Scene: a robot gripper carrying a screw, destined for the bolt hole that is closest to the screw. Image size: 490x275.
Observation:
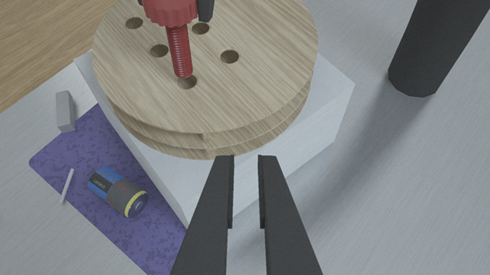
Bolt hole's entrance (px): [186, 80]
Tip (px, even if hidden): [183, 71]
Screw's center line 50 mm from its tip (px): [176, 25]
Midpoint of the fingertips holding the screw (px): [175, 12]
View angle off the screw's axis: 40 degrees
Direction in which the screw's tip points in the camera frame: [-0.03, 0.50, 0.86]
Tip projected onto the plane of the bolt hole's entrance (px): [186, 81]
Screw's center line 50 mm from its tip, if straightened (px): [173, 24]
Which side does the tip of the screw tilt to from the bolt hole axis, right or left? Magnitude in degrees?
Left, 2 degrees
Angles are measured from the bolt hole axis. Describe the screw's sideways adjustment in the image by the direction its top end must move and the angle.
Left, 2°
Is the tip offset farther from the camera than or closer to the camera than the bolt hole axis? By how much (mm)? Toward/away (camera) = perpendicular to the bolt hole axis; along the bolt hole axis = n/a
Closer, 1.3 mm
